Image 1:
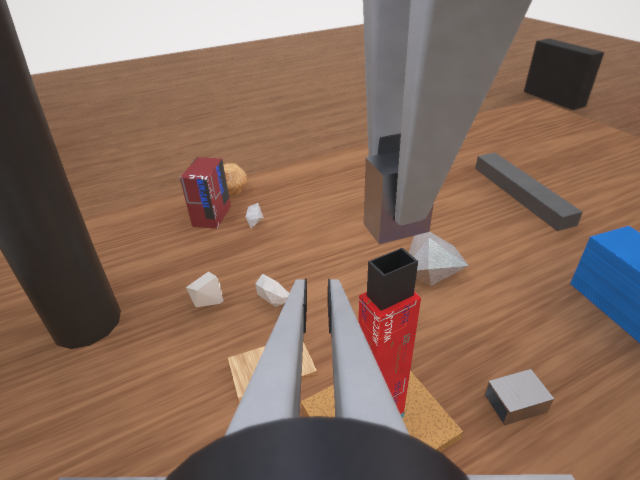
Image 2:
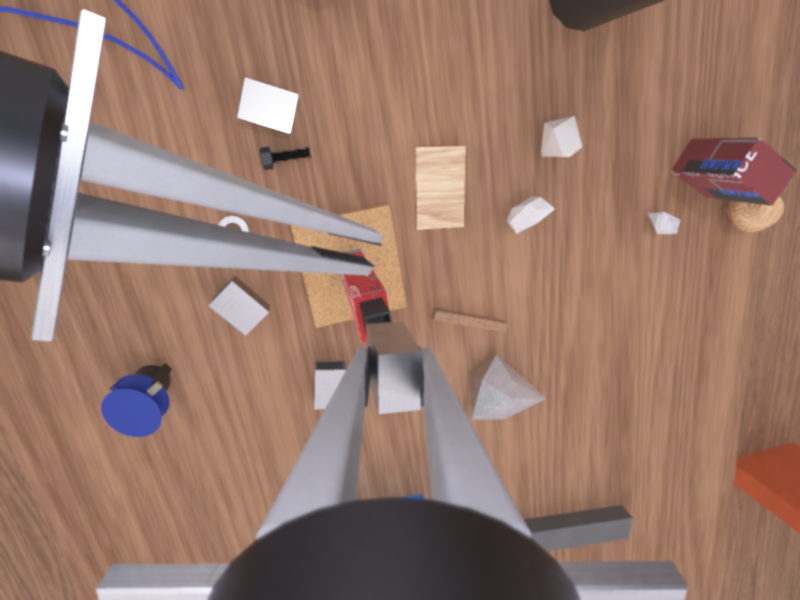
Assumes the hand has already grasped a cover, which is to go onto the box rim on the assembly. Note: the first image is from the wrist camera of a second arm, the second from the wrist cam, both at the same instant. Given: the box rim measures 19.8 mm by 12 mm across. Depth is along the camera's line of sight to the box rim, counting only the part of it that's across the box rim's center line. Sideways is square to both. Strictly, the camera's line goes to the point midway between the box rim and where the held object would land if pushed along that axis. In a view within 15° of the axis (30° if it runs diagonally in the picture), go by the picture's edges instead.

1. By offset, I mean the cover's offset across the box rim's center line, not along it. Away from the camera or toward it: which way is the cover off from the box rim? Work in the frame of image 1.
toward
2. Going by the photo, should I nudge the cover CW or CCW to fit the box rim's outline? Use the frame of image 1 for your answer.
Nudge it 10° CCW.
